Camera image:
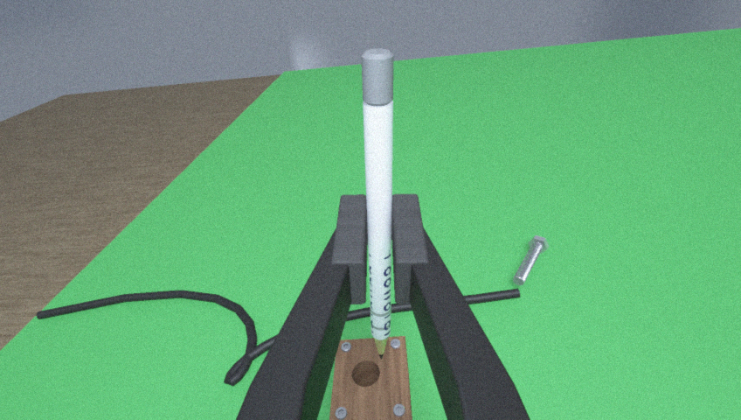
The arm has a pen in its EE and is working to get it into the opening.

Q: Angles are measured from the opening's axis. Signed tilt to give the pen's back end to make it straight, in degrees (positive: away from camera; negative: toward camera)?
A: +2°
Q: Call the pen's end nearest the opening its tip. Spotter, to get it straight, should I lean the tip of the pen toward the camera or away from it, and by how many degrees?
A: Toward the camera, 2°
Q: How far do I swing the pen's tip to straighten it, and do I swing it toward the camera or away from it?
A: 2°, toward the camera
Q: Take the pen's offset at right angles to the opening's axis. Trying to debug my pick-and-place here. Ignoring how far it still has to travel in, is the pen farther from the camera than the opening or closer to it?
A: Closer
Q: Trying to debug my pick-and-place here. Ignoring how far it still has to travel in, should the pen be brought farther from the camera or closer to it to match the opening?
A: Farther
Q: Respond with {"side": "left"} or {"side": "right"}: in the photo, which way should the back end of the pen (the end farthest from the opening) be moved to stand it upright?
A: {"side": "left"}
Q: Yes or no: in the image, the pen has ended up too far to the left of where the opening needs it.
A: No
